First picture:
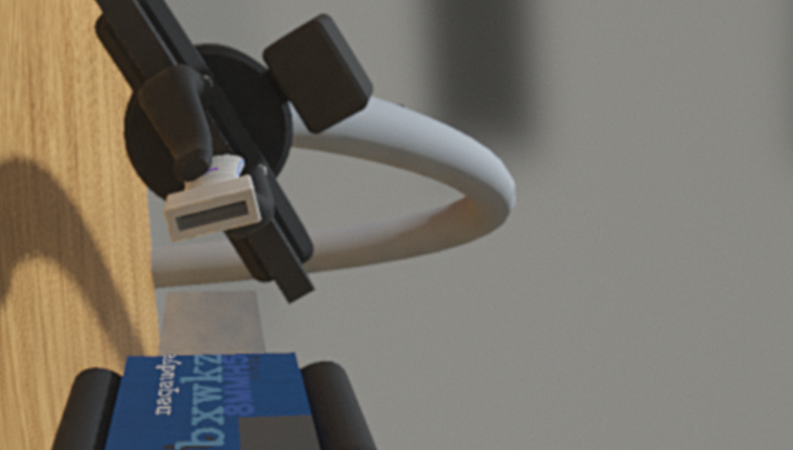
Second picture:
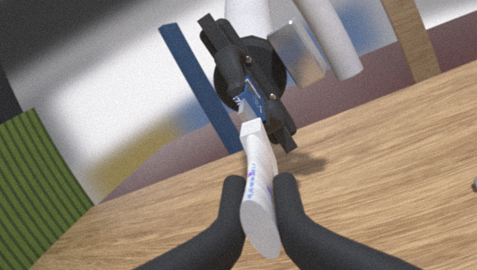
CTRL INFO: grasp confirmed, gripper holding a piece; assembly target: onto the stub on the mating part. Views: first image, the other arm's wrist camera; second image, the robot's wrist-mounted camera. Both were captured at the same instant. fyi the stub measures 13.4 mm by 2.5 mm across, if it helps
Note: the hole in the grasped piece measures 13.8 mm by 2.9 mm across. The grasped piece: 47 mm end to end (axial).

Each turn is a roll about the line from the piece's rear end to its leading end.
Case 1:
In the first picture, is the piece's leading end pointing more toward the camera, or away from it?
toward
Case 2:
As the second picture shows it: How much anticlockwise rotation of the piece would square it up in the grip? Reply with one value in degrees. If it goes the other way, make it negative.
-17
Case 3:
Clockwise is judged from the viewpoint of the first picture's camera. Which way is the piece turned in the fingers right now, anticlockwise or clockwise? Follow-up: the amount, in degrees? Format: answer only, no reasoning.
clockwise, 17 degrees
